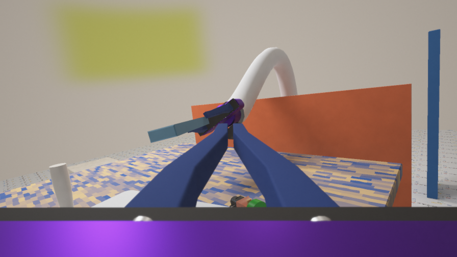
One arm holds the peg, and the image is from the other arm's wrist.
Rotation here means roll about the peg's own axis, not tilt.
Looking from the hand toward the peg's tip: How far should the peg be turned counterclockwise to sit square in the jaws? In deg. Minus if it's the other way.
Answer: -22
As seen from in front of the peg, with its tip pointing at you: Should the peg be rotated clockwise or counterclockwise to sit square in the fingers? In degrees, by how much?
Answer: 22° counterclockwise
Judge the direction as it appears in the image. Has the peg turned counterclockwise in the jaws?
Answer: No
